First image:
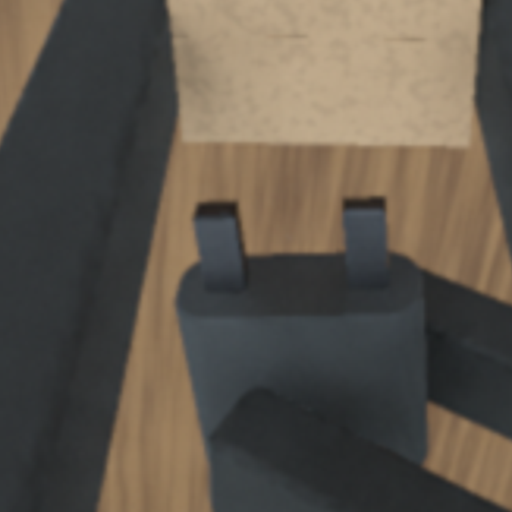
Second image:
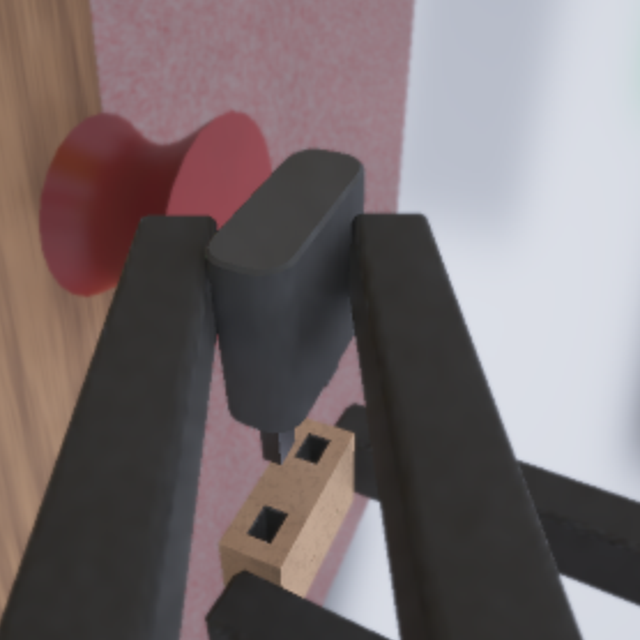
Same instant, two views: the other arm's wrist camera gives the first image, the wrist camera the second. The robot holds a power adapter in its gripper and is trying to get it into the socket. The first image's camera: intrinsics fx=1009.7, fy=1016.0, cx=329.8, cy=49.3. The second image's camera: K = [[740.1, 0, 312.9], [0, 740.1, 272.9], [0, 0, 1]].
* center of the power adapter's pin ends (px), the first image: (288, 205)
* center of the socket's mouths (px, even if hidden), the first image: (327, 114)
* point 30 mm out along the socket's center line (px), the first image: (329, 276)
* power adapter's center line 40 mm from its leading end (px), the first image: (311, 395)
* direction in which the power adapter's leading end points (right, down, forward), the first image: [-0.07, -0.86, -0.50]
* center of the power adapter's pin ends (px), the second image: (302, 412)
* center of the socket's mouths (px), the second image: (291, 484)
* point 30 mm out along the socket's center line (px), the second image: (286, 379)
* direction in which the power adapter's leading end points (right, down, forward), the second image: [0.03, 0.79, 0.62]
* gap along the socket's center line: 16 mm
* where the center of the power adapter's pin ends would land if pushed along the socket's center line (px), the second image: (304, 465)
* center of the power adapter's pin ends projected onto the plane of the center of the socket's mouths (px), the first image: (285, 114)

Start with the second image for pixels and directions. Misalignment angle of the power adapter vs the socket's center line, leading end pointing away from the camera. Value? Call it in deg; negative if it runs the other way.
4

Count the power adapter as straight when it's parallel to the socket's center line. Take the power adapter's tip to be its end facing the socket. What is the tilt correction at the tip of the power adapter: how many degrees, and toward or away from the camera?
4° toward the camera

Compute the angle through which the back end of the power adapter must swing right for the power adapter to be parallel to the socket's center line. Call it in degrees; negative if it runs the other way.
1

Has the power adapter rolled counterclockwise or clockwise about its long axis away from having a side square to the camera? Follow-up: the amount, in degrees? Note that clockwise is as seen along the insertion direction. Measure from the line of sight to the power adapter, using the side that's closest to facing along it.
clockwise, 27°

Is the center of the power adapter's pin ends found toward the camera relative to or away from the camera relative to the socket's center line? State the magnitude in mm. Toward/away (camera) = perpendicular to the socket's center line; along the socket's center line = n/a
away, 5 mm

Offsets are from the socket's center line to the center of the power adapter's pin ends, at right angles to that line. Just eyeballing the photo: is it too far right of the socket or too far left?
It's too far right.

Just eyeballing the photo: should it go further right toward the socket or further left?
It should go further left.

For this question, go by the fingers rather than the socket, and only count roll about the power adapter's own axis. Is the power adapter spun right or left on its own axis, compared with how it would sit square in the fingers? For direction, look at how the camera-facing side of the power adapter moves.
left
